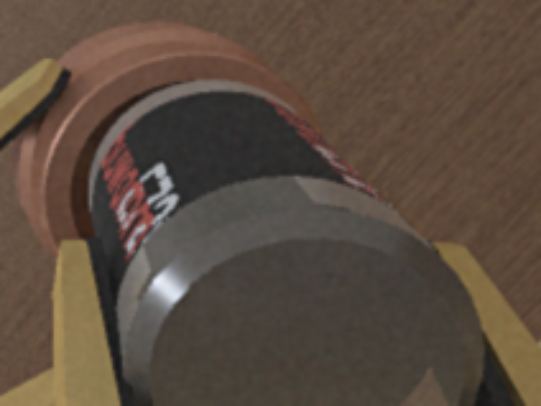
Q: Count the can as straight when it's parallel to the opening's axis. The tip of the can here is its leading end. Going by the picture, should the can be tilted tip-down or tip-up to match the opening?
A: tip-down

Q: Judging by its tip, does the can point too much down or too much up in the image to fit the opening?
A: up

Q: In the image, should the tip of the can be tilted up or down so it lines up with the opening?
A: down

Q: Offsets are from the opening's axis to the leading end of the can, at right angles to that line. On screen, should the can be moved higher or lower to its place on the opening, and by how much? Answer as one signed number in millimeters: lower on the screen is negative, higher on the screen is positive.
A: -1.7 mm

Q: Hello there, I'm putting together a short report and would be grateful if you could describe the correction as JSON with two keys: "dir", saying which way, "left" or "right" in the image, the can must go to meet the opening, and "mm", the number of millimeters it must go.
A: {"dir": "left", "mm": 1.4}

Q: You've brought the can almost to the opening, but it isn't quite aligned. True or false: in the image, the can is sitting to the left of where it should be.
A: False

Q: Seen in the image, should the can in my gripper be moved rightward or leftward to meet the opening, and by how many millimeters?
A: Leftward, 1.4 mm

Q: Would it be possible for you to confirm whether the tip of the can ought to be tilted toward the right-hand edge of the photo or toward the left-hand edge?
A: It ought to be tilted toward the left-hand edge.

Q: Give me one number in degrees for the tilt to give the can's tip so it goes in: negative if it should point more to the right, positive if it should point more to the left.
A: +6°

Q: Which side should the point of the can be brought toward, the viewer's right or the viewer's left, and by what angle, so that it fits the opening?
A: The viewer's left, 6°
